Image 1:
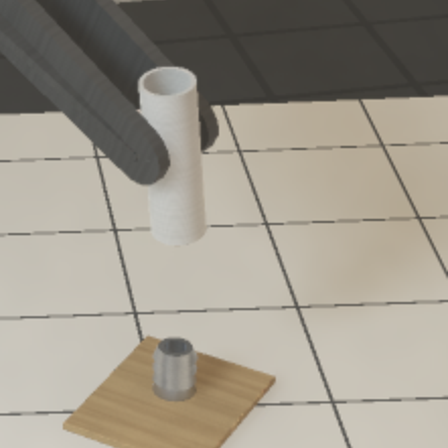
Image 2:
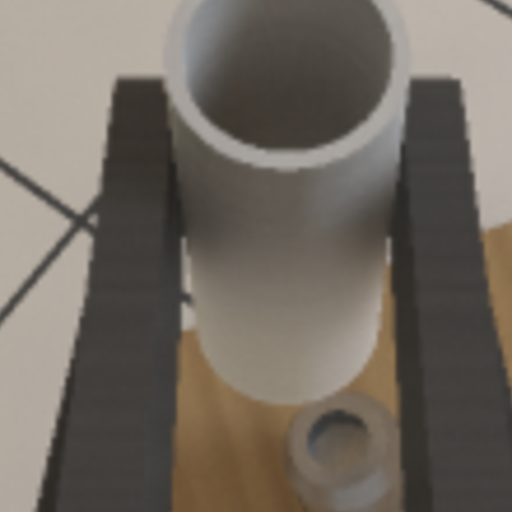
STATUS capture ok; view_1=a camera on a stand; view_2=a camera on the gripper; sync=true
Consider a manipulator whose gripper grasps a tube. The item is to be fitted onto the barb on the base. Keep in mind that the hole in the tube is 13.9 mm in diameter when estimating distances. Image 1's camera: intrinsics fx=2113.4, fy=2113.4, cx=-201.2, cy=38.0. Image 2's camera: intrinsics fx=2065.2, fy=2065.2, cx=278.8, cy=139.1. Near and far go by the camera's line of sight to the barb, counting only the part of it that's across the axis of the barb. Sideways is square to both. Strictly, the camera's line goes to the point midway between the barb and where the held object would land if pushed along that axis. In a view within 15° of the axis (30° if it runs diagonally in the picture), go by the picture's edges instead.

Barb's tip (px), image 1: [175, 346]
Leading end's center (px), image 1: [178, 230]
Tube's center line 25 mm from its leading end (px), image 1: [173, 161]
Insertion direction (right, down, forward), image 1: [0.05, 0.90, 0.43]
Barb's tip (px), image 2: [338, 440]
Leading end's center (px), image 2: [287, 317]
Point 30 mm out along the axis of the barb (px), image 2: [303, 355]
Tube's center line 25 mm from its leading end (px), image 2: [287, 212]
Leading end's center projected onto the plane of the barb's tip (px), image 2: [338, 441]
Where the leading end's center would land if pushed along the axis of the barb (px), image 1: [175, 346]

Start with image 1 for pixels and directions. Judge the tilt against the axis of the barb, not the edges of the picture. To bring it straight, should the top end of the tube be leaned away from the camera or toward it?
Lean it 6 degrees away from the camera.

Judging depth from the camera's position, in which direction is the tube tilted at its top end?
Toward the camera's position

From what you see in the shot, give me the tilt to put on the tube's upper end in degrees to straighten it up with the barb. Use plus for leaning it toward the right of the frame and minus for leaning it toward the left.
5°

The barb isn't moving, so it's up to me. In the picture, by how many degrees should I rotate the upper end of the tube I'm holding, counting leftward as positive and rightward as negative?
-5°
